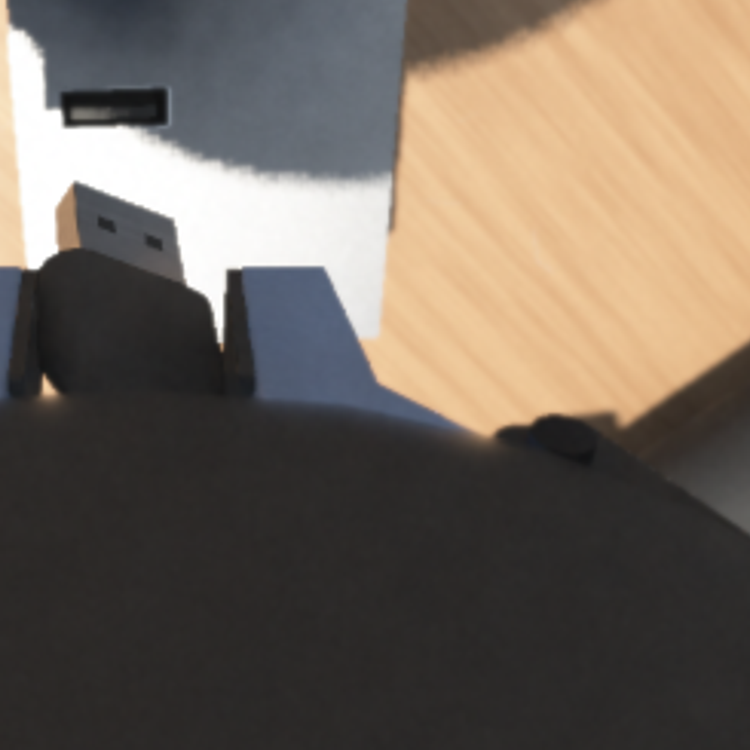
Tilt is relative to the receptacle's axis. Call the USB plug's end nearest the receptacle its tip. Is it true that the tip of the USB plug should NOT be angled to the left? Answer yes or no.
yes

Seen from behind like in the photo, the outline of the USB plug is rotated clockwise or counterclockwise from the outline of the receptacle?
clockwise

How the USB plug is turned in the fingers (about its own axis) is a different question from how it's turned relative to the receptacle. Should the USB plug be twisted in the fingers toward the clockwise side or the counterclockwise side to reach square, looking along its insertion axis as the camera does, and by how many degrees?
the counterclockwise side, 29 degrees

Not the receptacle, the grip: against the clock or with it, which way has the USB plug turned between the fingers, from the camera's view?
with

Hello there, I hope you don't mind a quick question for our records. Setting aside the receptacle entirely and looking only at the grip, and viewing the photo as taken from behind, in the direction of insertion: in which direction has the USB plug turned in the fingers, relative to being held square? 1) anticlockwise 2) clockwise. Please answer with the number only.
2

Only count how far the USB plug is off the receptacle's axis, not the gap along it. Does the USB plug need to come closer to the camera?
Yes.

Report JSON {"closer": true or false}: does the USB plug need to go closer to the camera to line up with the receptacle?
{"closer": true}

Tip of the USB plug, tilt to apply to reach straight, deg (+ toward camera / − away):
-10°
